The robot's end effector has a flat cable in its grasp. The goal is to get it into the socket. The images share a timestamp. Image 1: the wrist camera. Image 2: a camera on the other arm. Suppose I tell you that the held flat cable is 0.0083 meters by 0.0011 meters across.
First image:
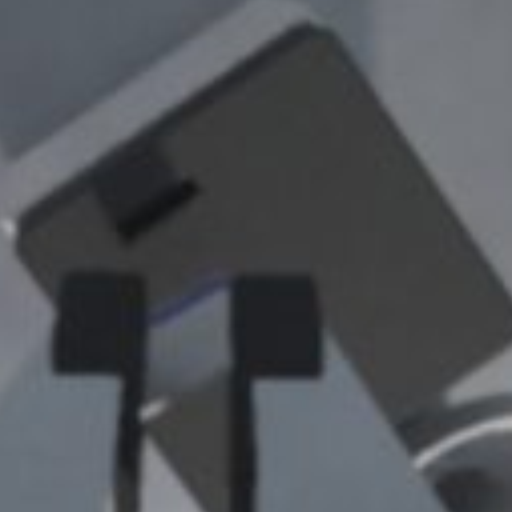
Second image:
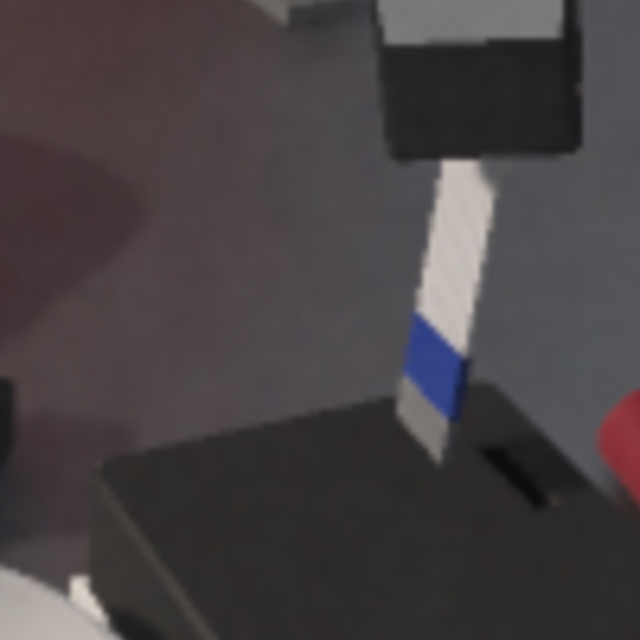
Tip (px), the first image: [188, 296]
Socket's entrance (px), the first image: [158, 208]
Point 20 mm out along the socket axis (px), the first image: [171, 239]
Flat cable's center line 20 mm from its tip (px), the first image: [188, 330]
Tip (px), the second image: [423, 437]
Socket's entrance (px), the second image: [517, 475]
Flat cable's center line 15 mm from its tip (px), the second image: [453, 277]
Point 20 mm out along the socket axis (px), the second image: [555, 274]
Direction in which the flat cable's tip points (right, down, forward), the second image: [-0.11, 0.78, 0.62]
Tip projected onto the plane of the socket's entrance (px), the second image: [417, 478]
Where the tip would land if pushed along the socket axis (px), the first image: [185, 288]
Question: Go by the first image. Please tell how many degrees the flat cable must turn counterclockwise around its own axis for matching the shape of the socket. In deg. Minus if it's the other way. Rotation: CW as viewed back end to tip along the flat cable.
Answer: +4.2
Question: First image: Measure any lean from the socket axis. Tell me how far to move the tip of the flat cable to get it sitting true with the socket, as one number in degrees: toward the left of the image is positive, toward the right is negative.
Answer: 4.4°
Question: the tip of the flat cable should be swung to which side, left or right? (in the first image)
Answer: left
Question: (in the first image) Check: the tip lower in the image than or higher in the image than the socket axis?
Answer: Lower
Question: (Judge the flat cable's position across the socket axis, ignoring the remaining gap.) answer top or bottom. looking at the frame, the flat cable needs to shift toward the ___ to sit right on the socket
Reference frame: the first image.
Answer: top
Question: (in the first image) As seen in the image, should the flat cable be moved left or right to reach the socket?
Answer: Left
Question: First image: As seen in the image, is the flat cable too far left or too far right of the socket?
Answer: Too far right
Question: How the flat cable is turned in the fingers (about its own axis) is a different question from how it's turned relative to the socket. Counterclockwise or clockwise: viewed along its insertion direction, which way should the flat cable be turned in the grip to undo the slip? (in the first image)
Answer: It should be turned clockwise in the grip.
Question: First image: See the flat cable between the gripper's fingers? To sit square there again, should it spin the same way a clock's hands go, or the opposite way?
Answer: It should spin the same way as a clock's hands, by 31.4°.
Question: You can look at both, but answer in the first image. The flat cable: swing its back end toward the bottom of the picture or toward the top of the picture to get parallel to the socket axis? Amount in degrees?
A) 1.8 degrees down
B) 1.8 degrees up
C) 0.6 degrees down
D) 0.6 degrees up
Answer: A
